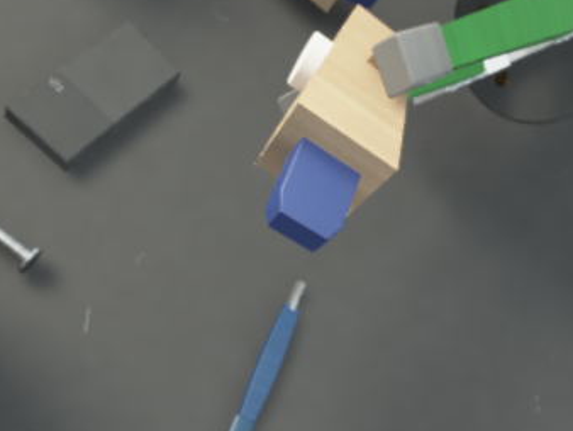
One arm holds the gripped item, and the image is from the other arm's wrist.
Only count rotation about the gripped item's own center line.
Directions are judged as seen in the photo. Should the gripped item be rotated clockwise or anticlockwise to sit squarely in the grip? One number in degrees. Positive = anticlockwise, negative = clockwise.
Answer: -20

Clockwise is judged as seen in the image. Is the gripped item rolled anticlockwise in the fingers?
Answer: Yes

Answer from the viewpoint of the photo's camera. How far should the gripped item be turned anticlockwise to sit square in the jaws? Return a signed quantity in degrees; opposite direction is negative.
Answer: -20
